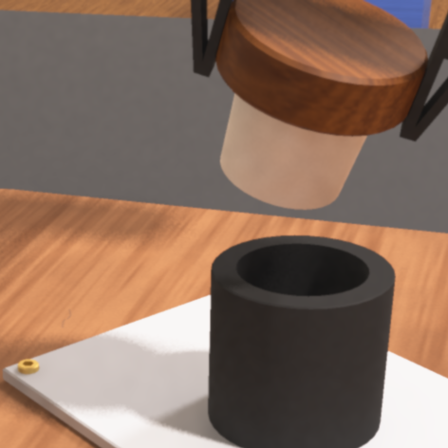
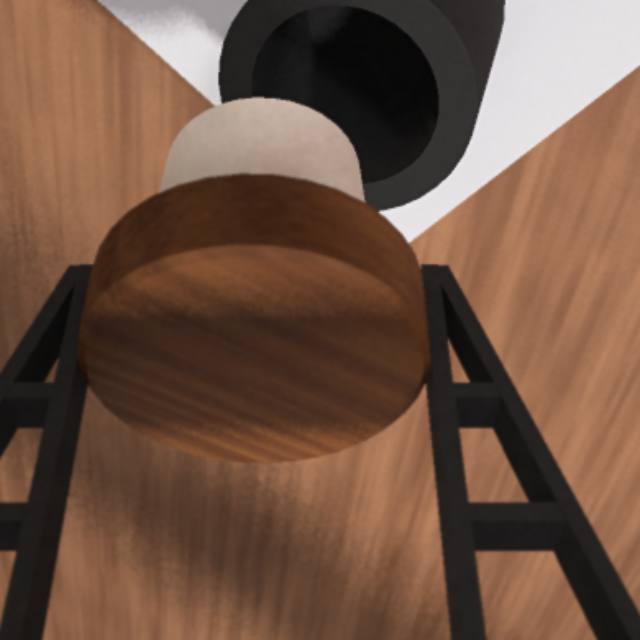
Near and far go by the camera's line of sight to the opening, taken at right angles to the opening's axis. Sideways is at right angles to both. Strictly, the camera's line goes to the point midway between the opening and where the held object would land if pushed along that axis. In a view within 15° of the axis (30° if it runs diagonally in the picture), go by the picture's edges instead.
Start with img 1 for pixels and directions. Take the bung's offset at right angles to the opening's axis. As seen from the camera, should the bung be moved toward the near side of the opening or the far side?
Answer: far

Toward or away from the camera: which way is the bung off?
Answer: Toward the camera

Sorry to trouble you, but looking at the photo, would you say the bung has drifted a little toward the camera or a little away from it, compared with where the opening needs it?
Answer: toward

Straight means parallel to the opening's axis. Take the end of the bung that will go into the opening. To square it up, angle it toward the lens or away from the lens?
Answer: Toward the lens

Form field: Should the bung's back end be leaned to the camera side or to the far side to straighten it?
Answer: The back end should be leaned 12° to the far side.

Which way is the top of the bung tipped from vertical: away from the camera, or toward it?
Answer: toward

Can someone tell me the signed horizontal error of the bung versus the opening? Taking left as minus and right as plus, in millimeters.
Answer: -7 mm

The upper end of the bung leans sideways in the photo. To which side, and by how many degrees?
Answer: Right, 14°

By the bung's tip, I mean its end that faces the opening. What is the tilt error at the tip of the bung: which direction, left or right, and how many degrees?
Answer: Left, 14°

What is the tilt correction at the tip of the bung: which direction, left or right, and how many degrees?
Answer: Right, 14°
